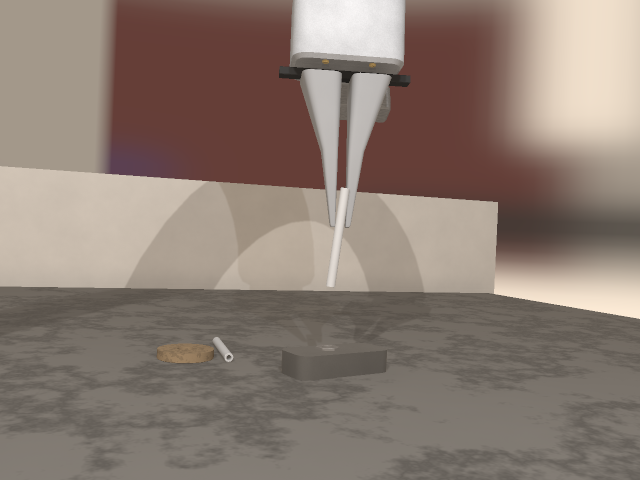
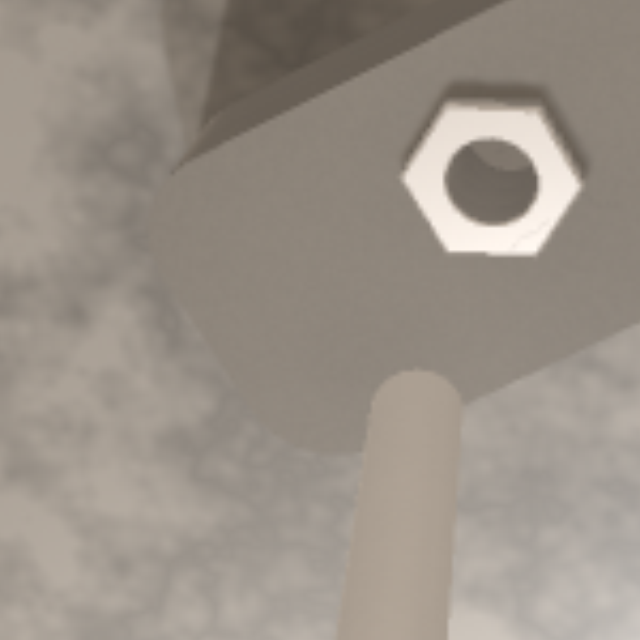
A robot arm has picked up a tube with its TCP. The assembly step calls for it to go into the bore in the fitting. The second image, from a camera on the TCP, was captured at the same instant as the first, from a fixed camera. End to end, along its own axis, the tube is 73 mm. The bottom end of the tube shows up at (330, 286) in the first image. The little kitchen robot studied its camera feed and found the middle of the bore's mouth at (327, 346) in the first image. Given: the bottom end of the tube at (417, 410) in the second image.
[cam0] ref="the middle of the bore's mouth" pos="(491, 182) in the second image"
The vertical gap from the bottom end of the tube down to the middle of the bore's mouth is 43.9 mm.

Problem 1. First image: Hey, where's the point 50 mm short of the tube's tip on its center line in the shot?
(340, 218)
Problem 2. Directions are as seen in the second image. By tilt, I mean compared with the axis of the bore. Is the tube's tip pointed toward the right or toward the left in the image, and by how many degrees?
Toward the left, 6°
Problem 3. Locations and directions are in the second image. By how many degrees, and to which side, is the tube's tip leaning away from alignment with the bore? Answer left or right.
6 degrees, left
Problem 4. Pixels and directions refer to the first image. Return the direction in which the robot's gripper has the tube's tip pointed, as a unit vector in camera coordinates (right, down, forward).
[-0.15, 0.99, -0.01]
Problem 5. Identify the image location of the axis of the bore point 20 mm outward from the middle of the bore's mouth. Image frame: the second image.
(462, 268)
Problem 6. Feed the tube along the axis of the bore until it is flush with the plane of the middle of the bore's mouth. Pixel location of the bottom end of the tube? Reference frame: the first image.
(327, 346)
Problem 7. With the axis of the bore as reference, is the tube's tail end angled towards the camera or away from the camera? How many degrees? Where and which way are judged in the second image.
Towards, 2 degrees
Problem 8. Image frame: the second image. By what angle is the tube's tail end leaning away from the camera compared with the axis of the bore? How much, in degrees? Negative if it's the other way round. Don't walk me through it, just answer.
-2
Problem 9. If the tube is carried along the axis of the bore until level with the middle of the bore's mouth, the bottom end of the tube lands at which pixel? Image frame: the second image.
(490, 193)
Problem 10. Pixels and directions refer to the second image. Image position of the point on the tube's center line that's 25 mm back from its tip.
(396, 593)
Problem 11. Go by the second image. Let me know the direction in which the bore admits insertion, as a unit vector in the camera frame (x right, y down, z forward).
[0.00, -0.34, 0.94]
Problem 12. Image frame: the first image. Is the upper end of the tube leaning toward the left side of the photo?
No
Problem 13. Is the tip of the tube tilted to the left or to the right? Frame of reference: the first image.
The tip is tilted to the left.
